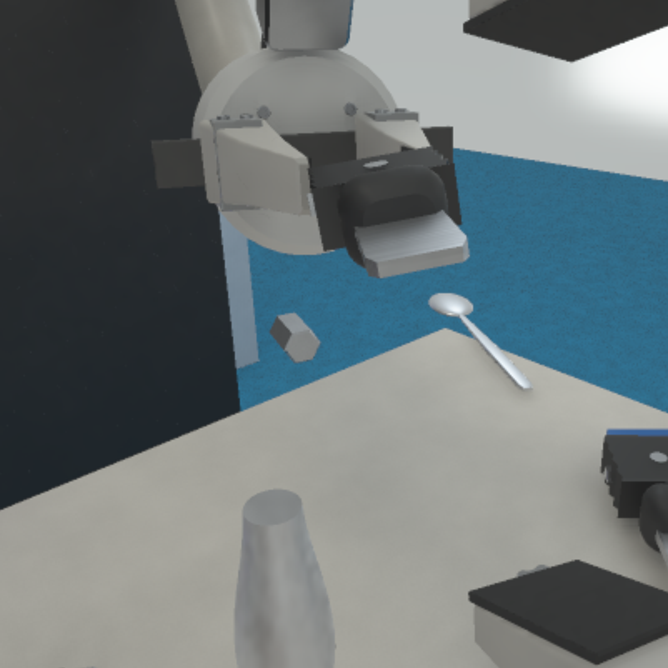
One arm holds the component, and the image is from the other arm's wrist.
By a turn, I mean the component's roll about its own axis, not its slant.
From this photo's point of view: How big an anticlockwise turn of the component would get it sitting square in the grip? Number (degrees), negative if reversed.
-8
